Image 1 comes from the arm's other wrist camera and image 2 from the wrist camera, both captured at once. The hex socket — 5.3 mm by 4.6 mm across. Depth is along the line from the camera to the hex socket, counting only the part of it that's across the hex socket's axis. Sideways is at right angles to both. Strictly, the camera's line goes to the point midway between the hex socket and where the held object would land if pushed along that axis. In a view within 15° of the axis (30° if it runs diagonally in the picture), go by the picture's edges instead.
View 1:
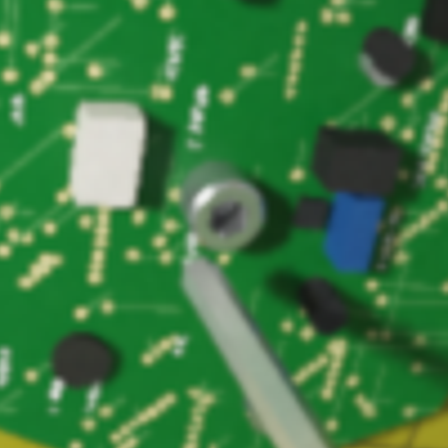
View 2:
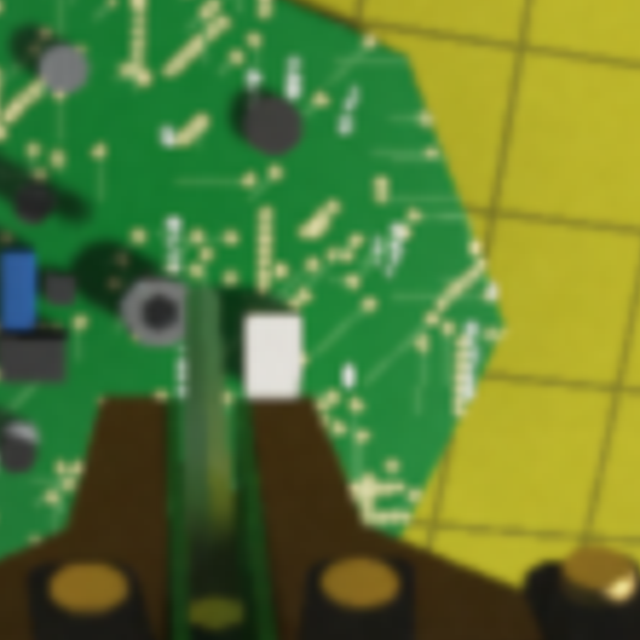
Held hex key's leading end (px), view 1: [199, 273]
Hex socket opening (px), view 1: [228, 218]
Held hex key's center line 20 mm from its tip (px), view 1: [255, 363]
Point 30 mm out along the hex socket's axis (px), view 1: [309, 365]
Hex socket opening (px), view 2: [159, 313]
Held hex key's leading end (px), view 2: [201, 300]
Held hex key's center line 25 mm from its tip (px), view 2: [203, 371]
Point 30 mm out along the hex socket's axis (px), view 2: [163, 378]
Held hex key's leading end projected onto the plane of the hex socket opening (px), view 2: [198, 287]
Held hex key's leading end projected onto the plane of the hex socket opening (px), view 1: [184, 243]
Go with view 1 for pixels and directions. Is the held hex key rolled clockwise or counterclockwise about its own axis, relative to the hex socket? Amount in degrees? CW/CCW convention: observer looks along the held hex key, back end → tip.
Hard to tell from this view: probably between 26° clockwise and 6° counterclockwise. I'd look again from closer, or from another side.
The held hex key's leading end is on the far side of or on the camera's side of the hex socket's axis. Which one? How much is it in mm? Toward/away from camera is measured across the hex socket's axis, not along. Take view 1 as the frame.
0 mm
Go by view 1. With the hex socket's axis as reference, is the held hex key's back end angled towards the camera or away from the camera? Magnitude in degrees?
3° towards
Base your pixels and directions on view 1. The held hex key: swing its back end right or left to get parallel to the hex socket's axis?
Left
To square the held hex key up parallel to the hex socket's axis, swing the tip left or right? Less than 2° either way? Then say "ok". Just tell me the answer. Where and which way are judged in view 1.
Right
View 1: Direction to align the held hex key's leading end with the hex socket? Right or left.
Right
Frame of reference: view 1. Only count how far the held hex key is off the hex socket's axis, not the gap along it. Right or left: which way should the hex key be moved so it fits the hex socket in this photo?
right
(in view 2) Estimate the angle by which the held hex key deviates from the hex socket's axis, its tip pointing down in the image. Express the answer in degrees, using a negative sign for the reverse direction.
-4
